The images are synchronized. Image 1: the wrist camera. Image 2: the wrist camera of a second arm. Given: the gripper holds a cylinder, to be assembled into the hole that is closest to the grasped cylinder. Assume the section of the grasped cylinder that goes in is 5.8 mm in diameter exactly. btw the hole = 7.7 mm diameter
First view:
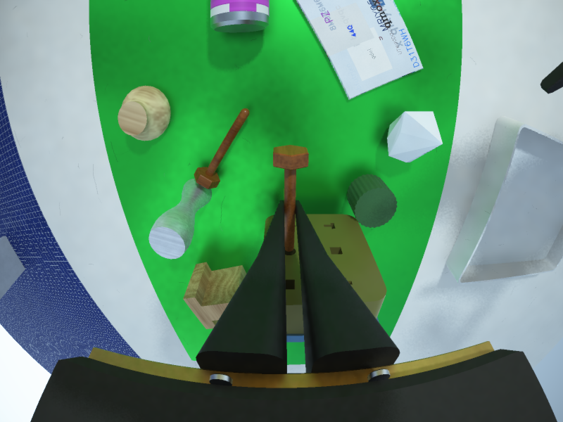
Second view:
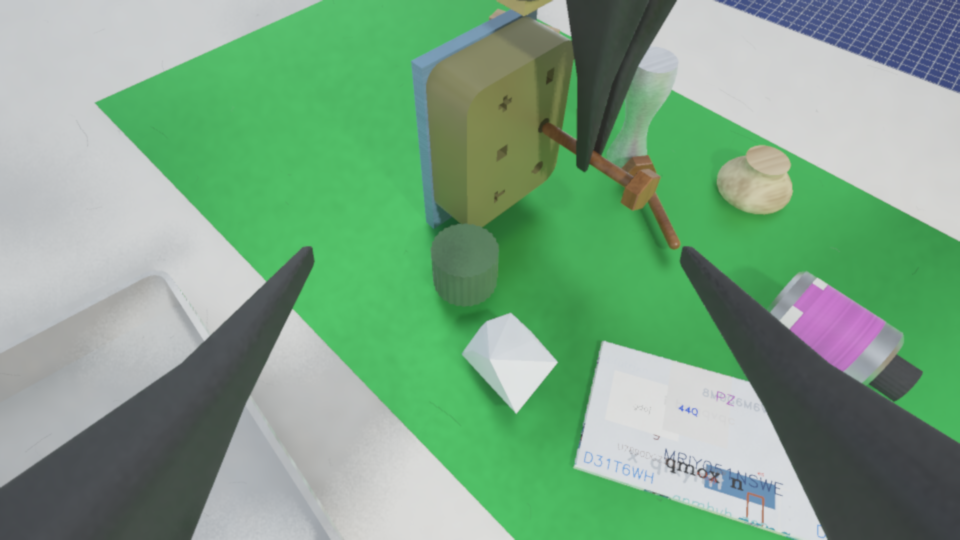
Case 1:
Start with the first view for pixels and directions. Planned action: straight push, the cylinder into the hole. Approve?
Yes. It's lined up and straight, so guide it straight in.
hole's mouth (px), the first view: (289, 251)
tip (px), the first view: (288, 250)
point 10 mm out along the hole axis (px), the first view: (289, 236)
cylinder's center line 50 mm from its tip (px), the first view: (290, 166)
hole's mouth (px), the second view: (543, 125)
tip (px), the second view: (543, 126)
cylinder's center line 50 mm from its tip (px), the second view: (631, 183)
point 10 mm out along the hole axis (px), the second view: (560, 136)
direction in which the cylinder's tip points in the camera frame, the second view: [-0.69, -0.59, 0.42]
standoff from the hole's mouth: 0 mm
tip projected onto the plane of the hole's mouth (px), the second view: (543, 126)
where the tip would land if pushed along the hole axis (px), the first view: (288, 250)
